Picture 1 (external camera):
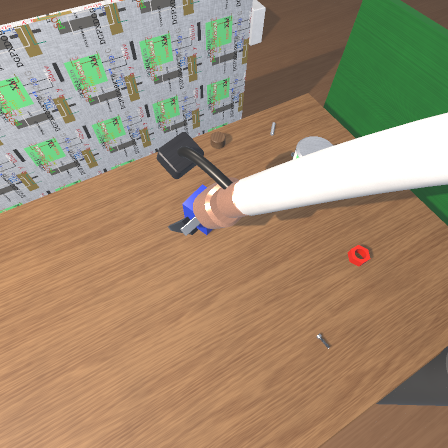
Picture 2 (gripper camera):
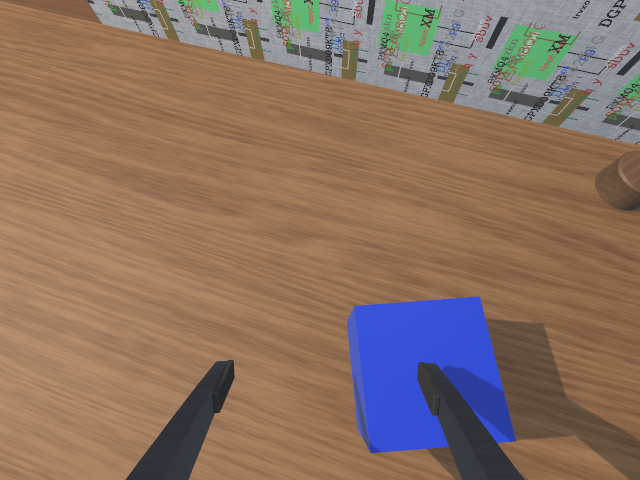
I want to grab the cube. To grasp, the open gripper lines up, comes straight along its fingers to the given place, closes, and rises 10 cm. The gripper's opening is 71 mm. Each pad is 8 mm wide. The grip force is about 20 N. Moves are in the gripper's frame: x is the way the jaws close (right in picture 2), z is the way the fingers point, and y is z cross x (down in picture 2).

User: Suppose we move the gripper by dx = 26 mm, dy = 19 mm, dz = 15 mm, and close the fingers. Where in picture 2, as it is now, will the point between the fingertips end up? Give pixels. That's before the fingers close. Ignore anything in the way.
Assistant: [384, 387]

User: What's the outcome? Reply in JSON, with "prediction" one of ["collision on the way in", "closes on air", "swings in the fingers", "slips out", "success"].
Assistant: {"prediction": "collision on the way in"}

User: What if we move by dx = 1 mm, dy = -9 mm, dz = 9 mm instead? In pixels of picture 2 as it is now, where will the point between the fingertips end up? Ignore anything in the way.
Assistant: [328, 336]

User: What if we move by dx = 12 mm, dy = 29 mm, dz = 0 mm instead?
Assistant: [355, 431]

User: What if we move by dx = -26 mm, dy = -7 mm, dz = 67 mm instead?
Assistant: [281, 287]

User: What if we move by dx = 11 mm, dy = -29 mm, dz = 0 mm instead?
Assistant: [356, 300]

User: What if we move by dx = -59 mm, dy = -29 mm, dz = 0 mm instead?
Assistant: [165, 298]

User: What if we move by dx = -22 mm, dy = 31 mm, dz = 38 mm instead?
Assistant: [283, 375]

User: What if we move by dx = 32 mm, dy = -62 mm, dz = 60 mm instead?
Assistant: [388, 192]
